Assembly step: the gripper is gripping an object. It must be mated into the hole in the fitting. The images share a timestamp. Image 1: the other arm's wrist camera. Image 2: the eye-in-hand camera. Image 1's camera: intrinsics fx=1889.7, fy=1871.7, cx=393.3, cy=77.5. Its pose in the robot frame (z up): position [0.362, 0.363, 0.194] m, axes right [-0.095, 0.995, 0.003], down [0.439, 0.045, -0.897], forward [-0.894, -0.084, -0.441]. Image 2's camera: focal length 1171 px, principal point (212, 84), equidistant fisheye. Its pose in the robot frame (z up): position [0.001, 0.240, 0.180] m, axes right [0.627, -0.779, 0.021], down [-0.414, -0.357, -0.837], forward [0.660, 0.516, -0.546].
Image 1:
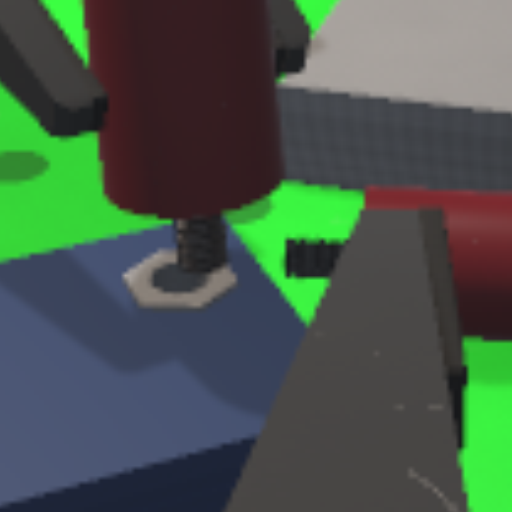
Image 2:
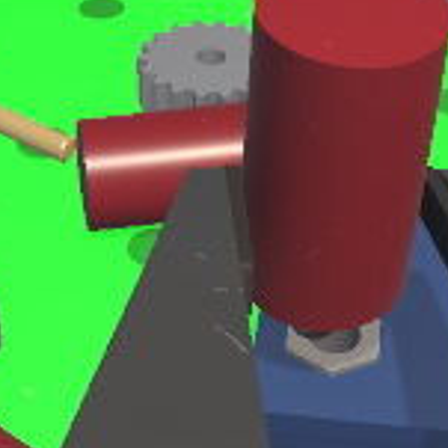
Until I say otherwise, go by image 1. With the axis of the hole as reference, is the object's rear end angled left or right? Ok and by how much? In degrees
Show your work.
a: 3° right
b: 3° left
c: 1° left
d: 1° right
Tip at (203, 263)
30 mm back along its center line: (184, 81)
If it were straight, that would be at (194, 87)
The difference has a component of 9.9 px left
At about 6.93 px/mm, that's 9.9 / 6.93 = 1.4 mm
Its rear end leans asin(1.4 / 30) = 3° that way, so its tip points right
Answer: b
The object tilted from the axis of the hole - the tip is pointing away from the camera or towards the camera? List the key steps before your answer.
If it were straight, the object would be seen about 58° from end-on
It's seen about 63° from end-on
Its rear end leans 63 - 58 = 5° away from the camera, so its tip points towards the camera
Answer: towards
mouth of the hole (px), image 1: (180, 277)
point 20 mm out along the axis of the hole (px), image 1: (173, 162)
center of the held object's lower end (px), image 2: (313, 322)
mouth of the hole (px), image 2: (334, 333)
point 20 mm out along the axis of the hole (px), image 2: (345, 243)
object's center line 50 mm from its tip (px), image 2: (344, 88)
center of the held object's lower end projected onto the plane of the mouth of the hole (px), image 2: (312, 330)
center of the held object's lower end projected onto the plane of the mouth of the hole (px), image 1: (203, 273)
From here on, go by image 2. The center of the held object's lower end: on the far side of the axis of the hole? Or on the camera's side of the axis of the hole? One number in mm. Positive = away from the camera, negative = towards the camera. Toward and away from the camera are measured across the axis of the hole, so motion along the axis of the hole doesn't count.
0.3
